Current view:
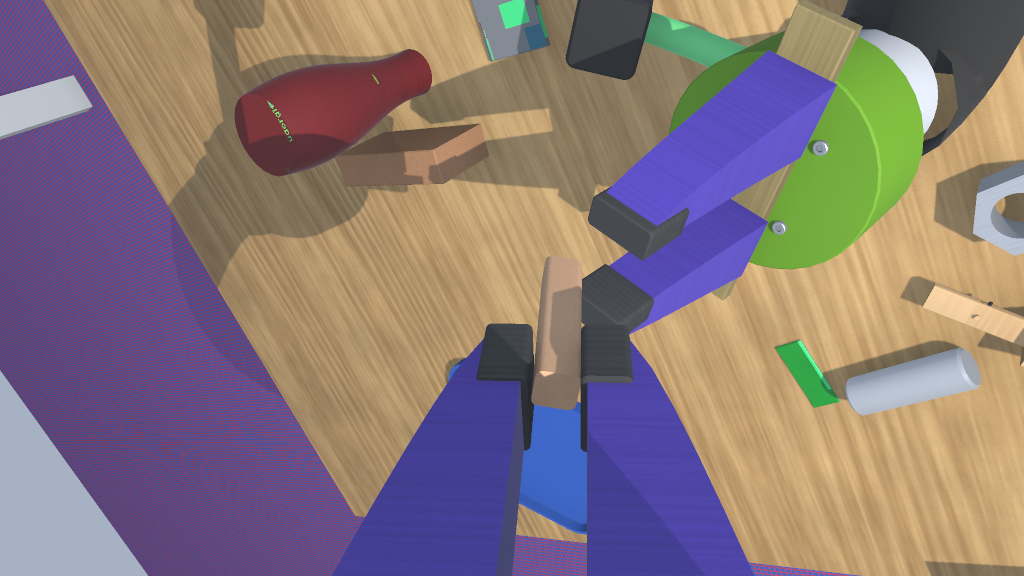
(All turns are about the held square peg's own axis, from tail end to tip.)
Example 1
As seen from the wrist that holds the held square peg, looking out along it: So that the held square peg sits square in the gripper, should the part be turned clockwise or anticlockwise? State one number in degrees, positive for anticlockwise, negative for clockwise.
10

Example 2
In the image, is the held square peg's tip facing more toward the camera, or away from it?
away

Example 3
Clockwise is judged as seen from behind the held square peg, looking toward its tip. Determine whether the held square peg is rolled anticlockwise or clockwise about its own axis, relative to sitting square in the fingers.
clockwise
